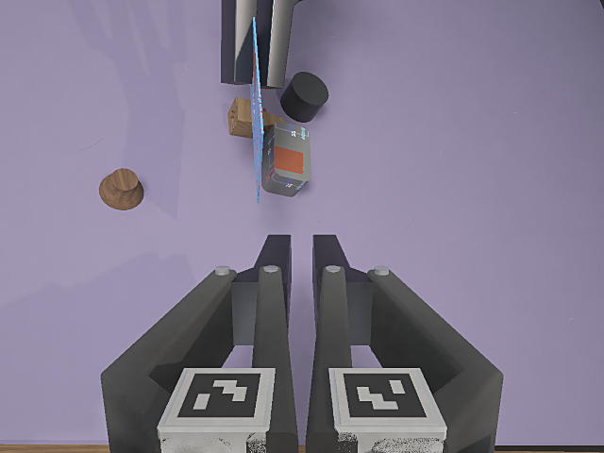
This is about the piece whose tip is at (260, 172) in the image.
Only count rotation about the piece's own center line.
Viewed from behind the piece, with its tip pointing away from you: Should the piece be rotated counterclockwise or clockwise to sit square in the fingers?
Counterclockwise

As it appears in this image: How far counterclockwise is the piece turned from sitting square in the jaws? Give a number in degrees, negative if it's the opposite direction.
+18
